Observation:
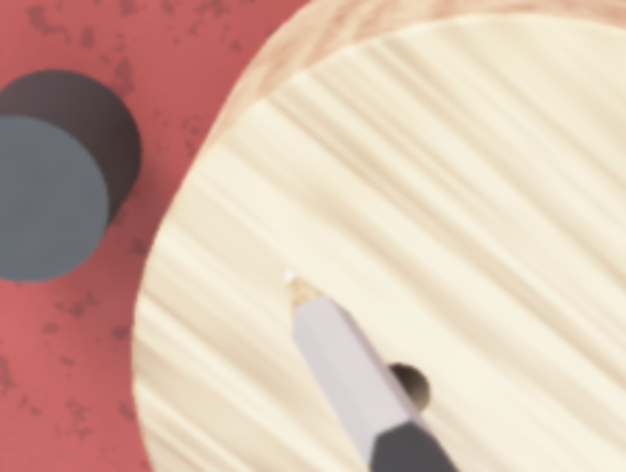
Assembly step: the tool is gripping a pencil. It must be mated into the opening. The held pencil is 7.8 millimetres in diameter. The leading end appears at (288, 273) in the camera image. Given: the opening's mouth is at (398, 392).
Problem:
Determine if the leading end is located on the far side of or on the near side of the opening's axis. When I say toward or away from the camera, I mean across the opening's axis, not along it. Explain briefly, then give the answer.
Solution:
Leading end at (288, 273), opening at (398, 392)
Gap along the axis ≈ 5.5 mm
Pushed straight in, it lands at (292, 257)
Its miss has a component of 111.3 px to the near side
Scale that way ≈ 6.76 px/mm
Offset = 111.3 / 6.76 = 16.5 mm
Answer: Near side
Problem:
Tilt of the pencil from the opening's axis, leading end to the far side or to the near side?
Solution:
Far side
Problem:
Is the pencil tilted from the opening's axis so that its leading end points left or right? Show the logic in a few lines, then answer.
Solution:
Leading end at (288, 273)
50 mm back along its center line: (392, 437)
If it were straight, that would be at (232, 452)
The difference has a component of 153.3 px right
At about 9.58 px/mm, that's 153.3 / 9.58 = 16.0 mm
Its rear end leans asin(16.0 / 50) = 19° that way, so its leading end points left
Answer: Left
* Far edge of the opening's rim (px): (392, 420)
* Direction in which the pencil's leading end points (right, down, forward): [-0.35, -0.30, 0.89]
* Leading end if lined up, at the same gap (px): (396, 410)
